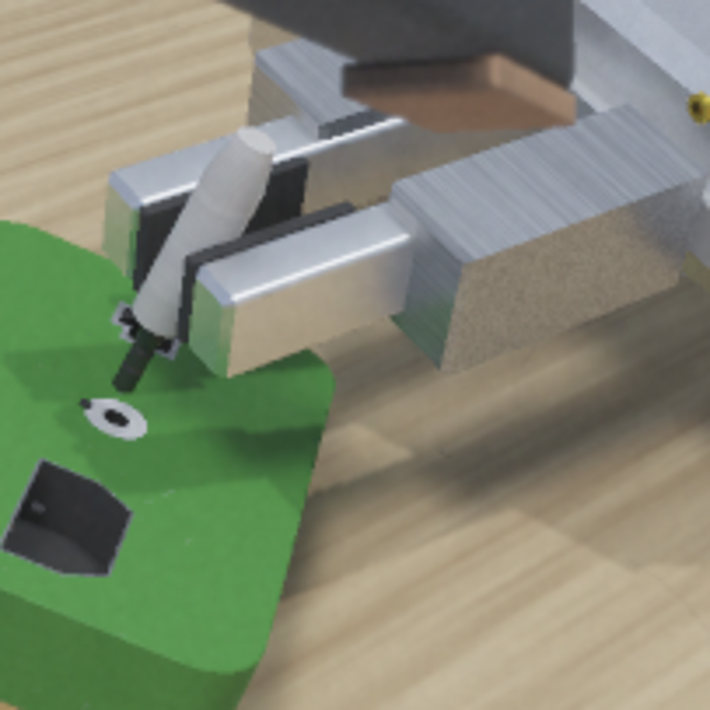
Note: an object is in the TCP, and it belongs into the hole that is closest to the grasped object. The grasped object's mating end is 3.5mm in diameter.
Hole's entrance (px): (116, 418)
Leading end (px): (121, 388)
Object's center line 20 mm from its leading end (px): (177, 286)
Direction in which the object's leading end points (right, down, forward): [-0.47, 0.73, 0.50]
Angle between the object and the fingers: 71 deg
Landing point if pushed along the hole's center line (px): (110, 415)
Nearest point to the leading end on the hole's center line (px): (127, 391)

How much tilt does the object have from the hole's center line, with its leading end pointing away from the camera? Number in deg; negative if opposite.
4

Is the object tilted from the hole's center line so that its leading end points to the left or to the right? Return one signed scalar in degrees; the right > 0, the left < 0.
-4

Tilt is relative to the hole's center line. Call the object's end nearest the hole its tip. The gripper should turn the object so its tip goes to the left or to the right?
So the tip goes to the right.
